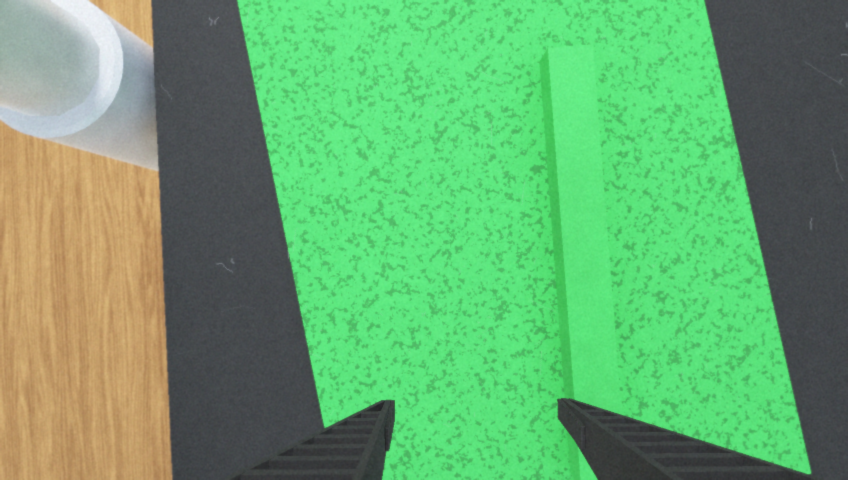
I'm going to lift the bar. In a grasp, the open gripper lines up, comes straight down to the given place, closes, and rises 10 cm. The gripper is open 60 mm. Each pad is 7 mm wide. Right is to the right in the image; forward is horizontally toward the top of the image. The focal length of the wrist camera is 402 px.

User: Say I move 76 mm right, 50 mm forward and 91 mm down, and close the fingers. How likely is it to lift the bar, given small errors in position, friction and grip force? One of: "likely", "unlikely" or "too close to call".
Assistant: too close to call
